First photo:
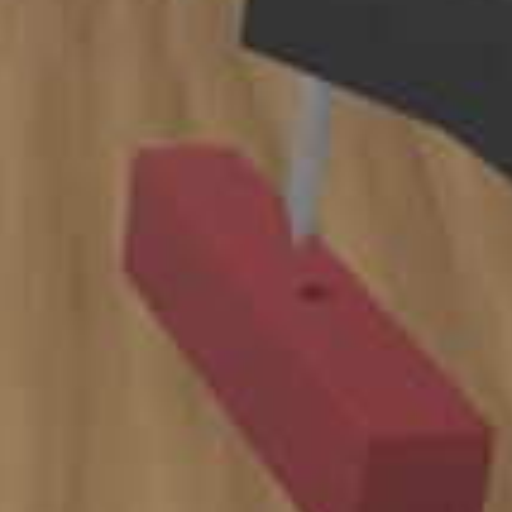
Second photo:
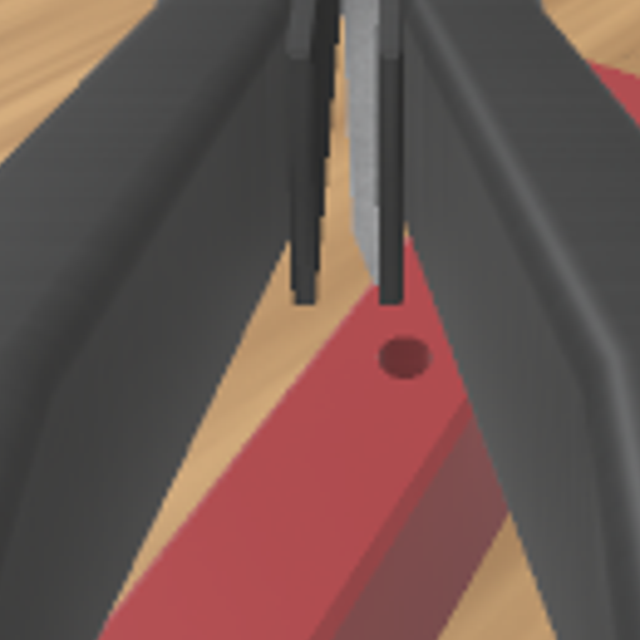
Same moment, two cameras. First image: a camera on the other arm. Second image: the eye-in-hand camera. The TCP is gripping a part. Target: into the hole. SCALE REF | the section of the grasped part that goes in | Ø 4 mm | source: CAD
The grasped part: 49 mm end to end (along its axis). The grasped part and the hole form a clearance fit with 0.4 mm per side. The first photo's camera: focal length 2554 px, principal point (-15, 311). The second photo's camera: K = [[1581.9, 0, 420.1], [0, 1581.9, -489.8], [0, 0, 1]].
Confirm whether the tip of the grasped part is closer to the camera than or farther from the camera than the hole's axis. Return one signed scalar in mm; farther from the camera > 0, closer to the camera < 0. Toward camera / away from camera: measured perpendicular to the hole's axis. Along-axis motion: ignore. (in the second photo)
2
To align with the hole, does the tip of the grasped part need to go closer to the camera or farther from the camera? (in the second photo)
Closer
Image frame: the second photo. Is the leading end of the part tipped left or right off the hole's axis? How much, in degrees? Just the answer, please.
1.4° right
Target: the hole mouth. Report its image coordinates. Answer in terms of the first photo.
(318, 293)
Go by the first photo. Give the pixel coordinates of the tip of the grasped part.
(298, 248)
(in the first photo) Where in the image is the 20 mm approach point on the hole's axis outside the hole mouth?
(339, 142)
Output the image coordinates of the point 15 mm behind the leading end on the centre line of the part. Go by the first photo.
(312, 134)
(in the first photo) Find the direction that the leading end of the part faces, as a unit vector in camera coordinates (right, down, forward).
[-0.05, 0.90, 0.44]
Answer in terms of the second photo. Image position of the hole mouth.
(404, 357)
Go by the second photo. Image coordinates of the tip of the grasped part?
(377, 284)
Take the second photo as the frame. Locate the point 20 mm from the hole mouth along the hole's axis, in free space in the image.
(404, 164)
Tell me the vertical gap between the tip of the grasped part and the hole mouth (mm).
6
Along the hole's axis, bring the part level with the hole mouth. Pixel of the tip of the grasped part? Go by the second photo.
(377, 339)
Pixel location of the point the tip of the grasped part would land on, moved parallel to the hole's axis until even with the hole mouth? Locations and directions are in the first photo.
(292, 292)
